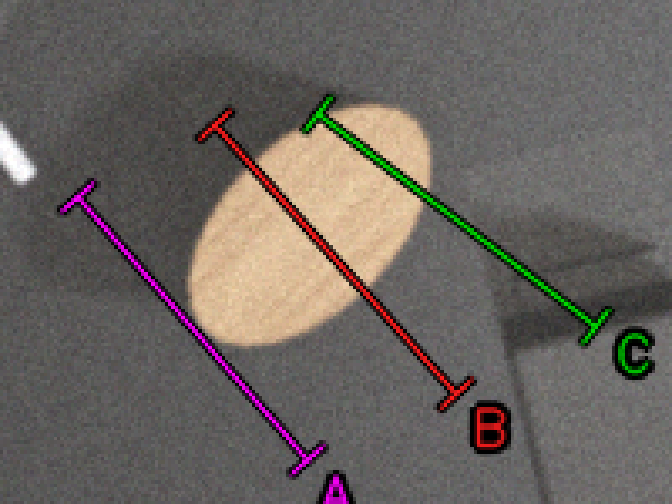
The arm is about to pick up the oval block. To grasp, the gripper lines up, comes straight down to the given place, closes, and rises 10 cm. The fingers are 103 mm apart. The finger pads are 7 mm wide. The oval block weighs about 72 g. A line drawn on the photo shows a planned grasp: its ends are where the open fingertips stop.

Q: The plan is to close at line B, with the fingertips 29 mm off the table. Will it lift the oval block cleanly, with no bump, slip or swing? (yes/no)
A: yes
